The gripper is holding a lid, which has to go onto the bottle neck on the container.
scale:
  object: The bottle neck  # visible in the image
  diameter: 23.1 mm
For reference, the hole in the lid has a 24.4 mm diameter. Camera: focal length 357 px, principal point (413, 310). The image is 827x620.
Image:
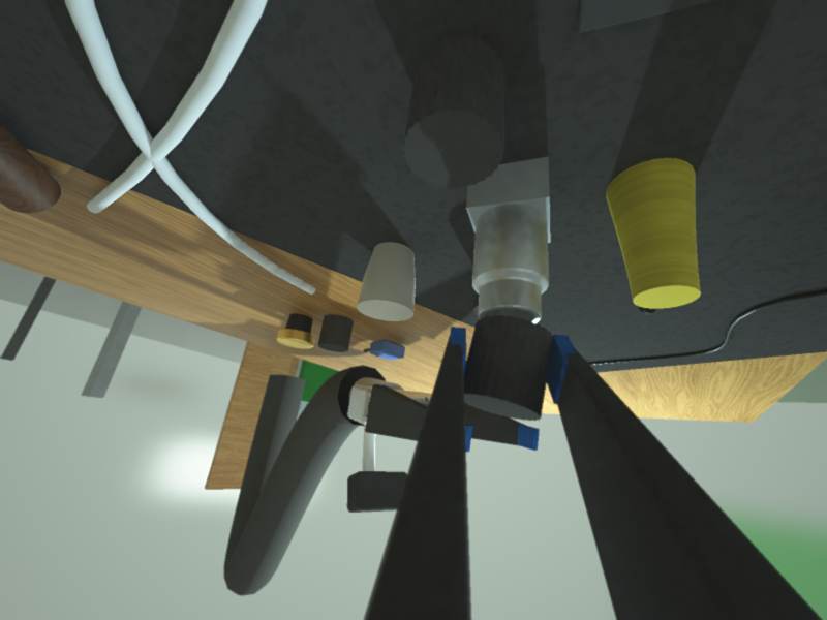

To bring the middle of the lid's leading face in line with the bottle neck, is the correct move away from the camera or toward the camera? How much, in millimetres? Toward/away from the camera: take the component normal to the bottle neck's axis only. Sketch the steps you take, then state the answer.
Leading end at (513, 332), bottle neck at (508, 317)
Gap along the axis ≈ 4.1 mm
Pushed straight on, it lands at (513, 322)
Its miss has a component of 4.7 px away from the camera
Scale that way ≈ 0.92 px/mm
Offset = 4.7 / 0.92 = 5.1 mm
So: 5.1 mm toward
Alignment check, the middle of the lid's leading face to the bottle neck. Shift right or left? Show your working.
Leading end at (513, 332), bottle neck at (508, 317)
Gap along the axis ≈ 4.1 mm
Pushed straight on, it lands at (513, 322)
Its miss has a component of 4.5 px right
Scale that way ≈ 2.71 px/mm
Offset = 4.5 / 2.71 = 1.7 mm
So: Left
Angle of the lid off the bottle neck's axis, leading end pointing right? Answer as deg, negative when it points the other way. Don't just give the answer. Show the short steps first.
Leading end at (513, 332)
20 mm back along its center line: (502, 382)
If it were straight, that would be at (512, 384)
The difference has a component of 9.6 px left
At about 2.85 px/mm, that's 9.6 / 2.85 = 3.4 mm
Its back end leans asin(3.4 / 20) = 10° that way, so its leading end points right
So: 10
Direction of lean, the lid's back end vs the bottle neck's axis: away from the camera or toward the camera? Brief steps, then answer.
If it were straight, the lid would be seen about 71° from end-on
It's seen about 68° from end-on
Its back end leans 71 - 68 = 3° toward the camera, so its leading end points away from the camera
So: Toward
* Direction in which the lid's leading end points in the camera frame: [0.29, -0.88, 0.37]
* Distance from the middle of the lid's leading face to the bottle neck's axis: 5.3 mm
